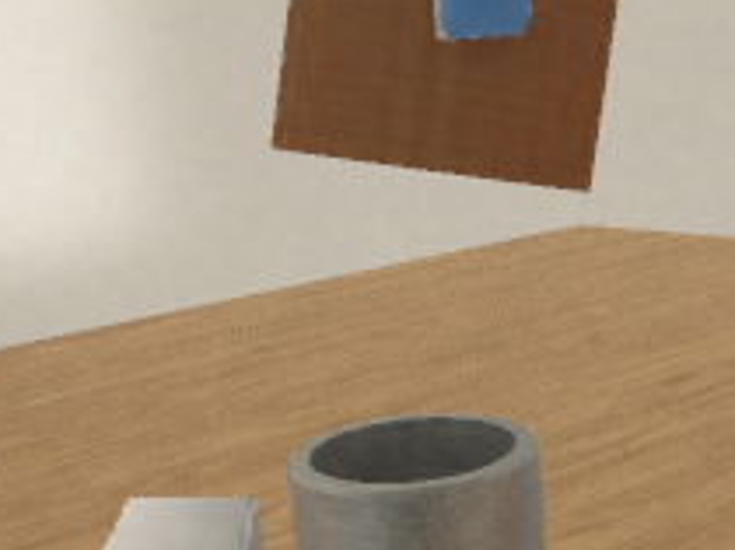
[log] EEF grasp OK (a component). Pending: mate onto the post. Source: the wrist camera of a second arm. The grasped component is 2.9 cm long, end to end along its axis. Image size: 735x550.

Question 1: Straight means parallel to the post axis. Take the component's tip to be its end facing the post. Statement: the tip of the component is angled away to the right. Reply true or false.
false
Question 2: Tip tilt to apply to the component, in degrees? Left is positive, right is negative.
-12.6°
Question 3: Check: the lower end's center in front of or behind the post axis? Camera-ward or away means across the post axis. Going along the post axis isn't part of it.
In front
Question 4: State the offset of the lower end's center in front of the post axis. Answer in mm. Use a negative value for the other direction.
+2.5
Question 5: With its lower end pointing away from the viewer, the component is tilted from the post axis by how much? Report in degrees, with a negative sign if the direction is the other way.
-5.6
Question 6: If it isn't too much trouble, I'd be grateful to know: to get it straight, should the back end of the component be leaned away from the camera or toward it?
Toward
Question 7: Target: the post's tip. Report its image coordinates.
(412, 448)
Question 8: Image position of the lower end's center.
(430, 170)
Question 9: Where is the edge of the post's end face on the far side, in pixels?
(411, 414)
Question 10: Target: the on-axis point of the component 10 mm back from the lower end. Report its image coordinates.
(443, 76)
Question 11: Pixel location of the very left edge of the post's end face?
(291, 458)
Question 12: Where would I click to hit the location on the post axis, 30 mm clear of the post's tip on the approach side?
(388, 183)
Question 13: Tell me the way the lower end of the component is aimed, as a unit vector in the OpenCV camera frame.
[-0.14, 0.99, 0.09]
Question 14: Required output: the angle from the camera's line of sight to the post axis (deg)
72.4°
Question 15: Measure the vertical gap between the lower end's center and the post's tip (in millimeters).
31.2 mm
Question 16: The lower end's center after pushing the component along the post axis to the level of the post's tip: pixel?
(454, 451)
